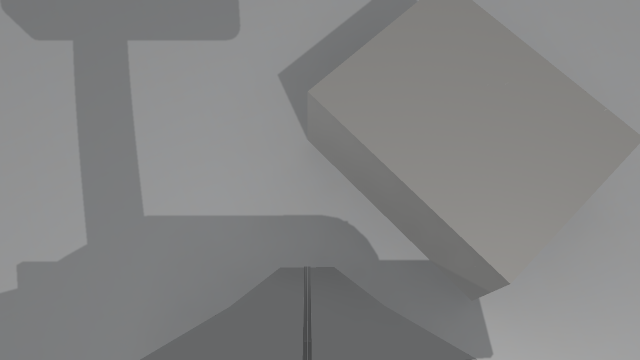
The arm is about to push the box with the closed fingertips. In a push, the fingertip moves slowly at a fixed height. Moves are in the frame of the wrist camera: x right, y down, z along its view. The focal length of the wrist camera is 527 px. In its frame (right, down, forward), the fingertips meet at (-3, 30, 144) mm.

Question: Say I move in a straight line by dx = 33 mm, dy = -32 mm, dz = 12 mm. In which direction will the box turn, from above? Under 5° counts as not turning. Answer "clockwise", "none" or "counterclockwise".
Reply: none

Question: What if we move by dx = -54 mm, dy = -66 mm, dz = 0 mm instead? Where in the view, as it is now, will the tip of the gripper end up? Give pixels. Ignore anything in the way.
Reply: (111, 47)

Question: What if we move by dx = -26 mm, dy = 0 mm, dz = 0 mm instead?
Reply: (212, 289)
